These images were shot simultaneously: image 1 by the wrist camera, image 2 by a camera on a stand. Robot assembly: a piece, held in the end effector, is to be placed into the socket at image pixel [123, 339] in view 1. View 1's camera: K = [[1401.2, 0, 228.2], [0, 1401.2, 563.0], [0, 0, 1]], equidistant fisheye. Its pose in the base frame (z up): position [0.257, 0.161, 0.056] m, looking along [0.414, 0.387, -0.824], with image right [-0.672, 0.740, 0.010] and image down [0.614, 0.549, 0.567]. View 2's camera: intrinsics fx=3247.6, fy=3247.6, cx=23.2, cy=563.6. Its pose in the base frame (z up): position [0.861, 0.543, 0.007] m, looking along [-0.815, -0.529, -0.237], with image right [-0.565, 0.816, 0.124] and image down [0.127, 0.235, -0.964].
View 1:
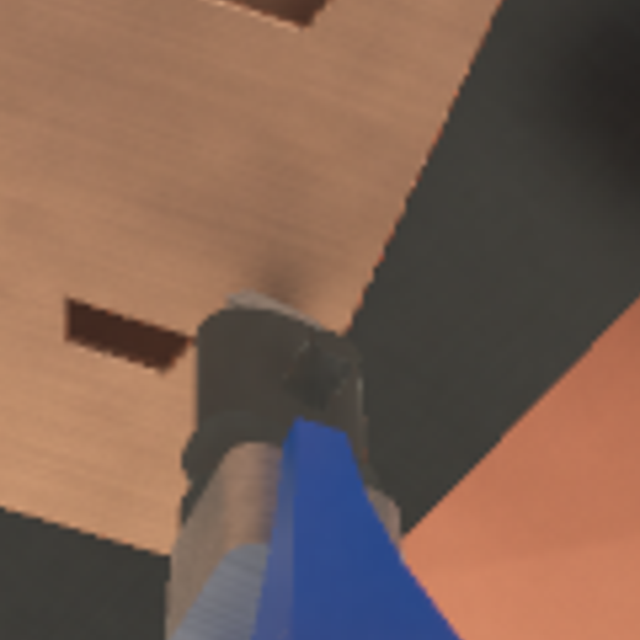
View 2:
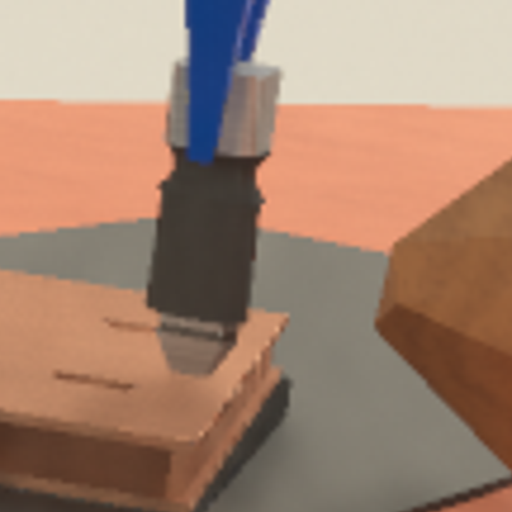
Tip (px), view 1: [277, 313]
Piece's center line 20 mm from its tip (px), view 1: [280, 395]
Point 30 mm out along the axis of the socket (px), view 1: [102, 470]
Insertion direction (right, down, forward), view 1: [0.01, -0.62, 0.78]
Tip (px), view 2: [188, 373]
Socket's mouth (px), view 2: [93, 380]
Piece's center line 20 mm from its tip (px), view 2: [201, 276]
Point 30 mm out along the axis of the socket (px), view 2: [111, 233]
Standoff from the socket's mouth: 1.8 mm
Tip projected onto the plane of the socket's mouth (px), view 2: [187, 381]
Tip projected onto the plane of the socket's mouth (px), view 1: [277, 306]

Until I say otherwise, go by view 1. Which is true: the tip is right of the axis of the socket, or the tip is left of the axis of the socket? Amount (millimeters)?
19.5 mm right

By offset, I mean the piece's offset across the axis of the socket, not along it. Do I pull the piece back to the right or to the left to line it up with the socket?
left

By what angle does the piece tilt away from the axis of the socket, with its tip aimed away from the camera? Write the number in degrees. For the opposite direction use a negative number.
0

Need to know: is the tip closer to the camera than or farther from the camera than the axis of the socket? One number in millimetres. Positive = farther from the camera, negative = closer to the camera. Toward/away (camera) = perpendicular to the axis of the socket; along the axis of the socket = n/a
-6.3

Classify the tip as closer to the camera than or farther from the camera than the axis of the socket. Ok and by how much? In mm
6.3 mm closer

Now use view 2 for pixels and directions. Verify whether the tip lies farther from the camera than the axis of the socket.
Yes

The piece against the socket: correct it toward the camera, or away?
toward the camera
